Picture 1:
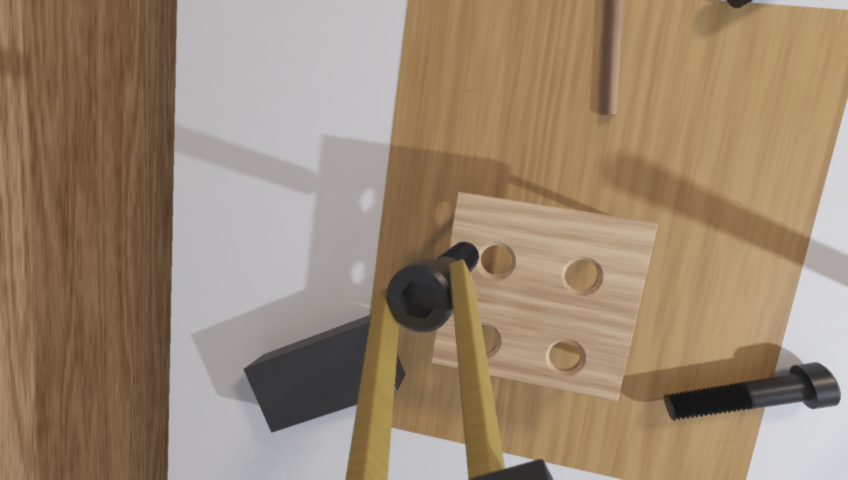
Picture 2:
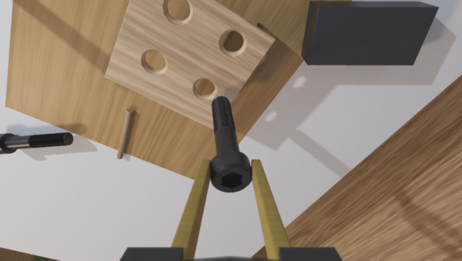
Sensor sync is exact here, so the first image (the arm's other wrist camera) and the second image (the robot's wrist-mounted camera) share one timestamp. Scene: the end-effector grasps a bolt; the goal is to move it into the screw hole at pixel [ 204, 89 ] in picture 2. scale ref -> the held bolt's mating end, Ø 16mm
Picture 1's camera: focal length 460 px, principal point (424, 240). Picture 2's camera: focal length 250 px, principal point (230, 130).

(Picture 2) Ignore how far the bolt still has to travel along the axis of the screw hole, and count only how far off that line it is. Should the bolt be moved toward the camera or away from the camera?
toward the camera
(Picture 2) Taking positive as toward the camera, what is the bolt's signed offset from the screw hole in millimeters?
-7.7 mm
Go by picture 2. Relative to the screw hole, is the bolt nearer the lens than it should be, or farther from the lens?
Farther
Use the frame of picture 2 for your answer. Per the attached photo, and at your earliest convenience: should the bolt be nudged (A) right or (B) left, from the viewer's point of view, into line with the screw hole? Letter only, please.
B
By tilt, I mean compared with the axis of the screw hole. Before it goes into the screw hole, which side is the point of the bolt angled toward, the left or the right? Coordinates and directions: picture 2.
It's angled toward the left.
